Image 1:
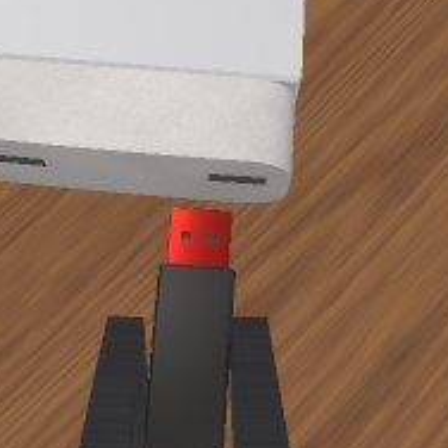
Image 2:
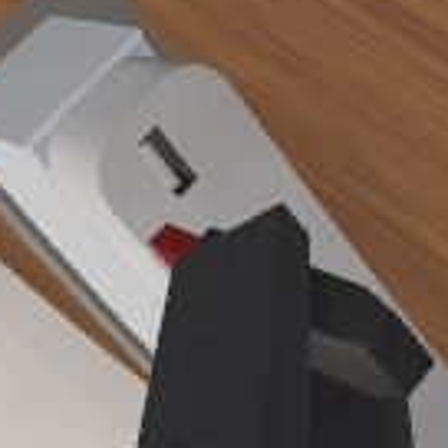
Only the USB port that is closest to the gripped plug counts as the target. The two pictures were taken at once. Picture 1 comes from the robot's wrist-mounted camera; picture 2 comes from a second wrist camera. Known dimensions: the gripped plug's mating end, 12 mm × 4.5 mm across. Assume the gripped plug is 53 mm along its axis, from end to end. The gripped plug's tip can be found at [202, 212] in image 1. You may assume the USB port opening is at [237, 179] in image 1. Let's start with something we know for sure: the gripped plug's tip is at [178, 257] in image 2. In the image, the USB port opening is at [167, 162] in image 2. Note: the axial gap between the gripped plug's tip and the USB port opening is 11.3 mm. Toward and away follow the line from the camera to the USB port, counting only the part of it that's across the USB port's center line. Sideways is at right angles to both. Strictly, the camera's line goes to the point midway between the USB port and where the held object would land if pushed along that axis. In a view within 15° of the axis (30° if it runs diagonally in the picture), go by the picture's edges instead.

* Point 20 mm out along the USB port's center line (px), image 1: [231, 269]
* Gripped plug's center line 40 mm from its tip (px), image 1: [186, 412]
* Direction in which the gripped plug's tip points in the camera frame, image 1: [0.06, -0.86, 0.50]
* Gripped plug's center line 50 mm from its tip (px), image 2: [384, 349]
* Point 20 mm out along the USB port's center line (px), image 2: [236, 182]
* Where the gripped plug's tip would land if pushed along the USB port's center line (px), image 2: [142, 241]
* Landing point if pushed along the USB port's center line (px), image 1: [206, 158]
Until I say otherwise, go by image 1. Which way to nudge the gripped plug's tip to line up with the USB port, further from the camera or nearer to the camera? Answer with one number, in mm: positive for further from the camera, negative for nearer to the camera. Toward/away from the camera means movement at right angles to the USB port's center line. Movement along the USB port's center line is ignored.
12.1
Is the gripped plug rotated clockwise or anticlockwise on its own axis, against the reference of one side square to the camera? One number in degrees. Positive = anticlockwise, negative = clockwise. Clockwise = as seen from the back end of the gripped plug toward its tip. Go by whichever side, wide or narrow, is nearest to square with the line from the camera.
2
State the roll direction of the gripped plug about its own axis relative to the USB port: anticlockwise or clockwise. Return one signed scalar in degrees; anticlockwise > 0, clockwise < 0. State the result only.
0
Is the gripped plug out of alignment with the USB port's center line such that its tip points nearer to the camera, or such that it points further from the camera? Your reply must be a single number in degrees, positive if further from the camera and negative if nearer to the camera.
2
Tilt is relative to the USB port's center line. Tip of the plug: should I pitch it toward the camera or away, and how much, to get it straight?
Toward, 2°
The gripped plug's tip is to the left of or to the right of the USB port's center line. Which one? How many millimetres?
Left, 6.7 mm
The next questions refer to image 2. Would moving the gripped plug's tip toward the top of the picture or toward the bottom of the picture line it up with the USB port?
Up
